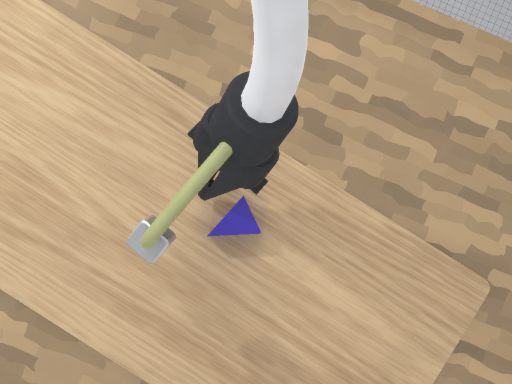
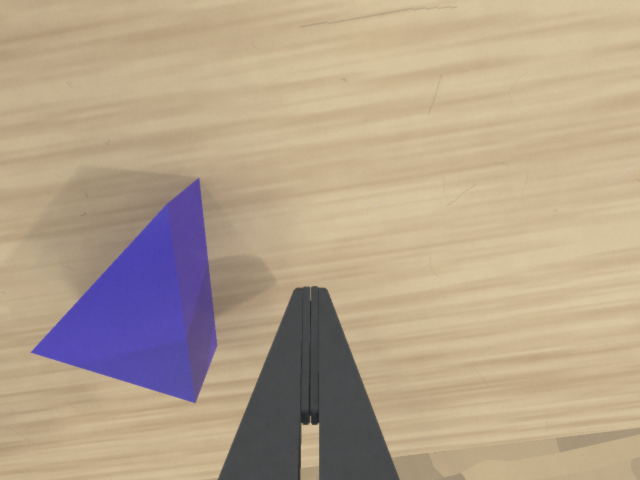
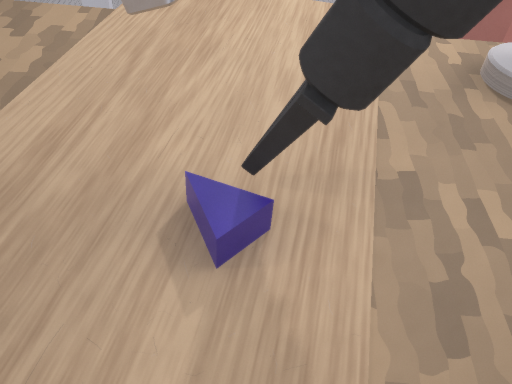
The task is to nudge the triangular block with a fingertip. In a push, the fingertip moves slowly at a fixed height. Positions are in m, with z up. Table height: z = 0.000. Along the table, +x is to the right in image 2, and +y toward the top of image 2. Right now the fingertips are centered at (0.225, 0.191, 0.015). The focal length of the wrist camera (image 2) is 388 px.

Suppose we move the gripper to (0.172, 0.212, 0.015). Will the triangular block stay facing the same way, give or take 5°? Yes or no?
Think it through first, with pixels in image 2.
The push goes from (311, 295) to (106, 227).
In image 2, it goes mostly left.
The center of mass is at (150, 301).
The push's line passes above the center of mass.
Pushing left, above the center of mass, turns it counterclockwise.
Answer: No

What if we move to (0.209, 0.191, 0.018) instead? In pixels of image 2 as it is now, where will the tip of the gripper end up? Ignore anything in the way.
(253, 302)
